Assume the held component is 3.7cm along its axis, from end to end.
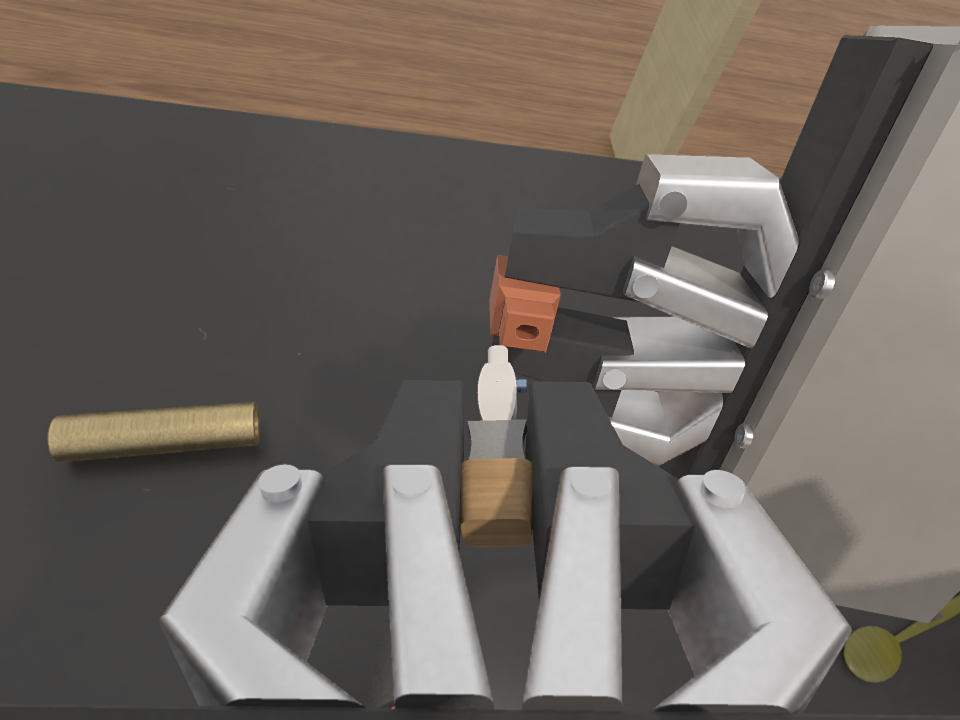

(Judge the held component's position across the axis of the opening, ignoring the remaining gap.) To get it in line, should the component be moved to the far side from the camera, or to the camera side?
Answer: To the camera side, 2.2 mm.

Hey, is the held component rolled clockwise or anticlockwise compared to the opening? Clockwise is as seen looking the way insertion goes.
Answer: anticlockwise

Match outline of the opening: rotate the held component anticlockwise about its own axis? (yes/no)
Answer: no

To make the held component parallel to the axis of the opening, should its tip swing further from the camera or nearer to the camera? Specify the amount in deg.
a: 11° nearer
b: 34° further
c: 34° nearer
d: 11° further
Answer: d

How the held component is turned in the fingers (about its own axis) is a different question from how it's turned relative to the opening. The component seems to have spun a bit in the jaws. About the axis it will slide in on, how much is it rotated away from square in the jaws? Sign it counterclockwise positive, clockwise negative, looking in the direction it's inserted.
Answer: 5°

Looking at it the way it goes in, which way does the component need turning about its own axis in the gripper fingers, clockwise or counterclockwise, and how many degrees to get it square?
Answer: 5° clockwise

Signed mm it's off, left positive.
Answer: 5.5 mm

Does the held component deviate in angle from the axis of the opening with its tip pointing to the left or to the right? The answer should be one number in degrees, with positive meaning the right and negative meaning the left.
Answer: +2

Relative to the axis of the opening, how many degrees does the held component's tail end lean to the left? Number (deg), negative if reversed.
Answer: +2

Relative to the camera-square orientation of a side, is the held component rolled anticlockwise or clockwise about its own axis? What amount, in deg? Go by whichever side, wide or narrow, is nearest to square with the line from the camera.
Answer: anticlockwise, 4°
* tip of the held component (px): (497, 350)
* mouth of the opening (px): (527, 332)
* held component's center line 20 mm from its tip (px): (497, 436)
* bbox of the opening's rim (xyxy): [515, 325, 538, 340]
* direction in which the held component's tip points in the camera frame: [0.03, -0.68, 0.73]
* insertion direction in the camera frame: [0.01, -0.53, 0.85]
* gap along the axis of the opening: 1.7 mm
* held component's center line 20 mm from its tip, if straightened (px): (500, 418)
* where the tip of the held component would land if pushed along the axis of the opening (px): (497, 345)
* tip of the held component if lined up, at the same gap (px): (527, 337)
